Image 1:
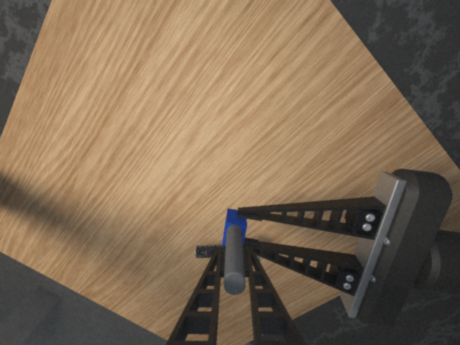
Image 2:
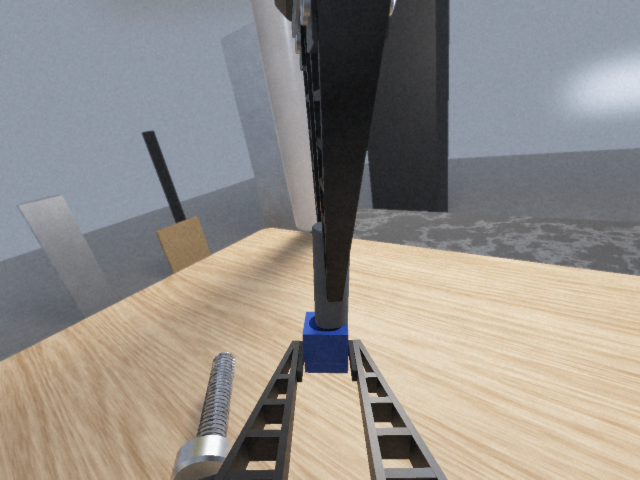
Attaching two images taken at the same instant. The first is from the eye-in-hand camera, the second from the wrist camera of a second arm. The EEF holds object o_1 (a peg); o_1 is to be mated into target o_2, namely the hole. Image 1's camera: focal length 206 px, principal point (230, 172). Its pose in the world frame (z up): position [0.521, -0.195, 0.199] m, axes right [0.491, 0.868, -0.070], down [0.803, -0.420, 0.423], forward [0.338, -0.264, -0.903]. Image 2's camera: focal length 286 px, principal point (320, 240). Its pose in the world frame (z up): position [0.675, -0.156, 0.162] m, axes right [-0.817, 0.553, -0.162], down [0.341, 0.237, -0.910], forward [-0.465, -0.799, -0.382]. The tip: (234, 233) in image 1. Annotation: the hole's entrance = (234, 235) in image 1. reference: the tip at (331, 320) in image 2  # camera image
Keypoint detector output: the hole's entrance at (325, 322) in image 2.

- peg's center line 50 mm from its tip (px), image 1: (234, 283)
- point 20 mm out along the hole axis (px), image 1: (233, 252)
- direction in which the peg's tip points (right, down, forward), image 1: [0.01, -0.29, 0.96]
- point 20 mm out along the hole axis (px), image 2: (324, 287)
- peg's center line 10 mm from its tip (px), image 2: (331, 304)
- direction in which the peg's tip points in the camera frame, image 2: [0.02, 0.90, 0.43]
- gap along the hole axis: 0.8 mm
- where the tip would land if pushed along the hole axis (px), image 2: (331, 321)
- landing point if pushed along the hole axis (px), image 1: (234, 232)
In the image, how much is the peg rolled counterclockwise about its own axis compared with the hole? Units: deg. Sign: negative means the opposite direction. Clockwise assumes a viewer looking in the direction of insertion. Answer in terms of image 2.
9
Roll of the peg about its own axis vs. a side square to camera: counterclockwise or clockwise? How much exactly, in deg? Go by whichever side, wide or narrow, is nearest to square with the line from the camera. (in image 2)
counterclockwise, 8 degrees
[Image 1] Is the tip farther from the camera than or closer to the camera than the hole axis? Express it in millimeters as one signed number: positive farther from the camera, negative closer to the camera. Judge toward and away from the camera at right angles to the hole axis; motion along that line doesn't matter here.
-2.7
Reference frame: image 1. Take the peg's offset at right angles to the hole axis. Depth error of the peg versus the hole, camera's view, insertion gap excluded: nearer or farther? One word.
nearer
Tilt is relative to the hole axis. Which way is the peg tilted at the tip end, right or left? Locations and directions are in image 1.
Left
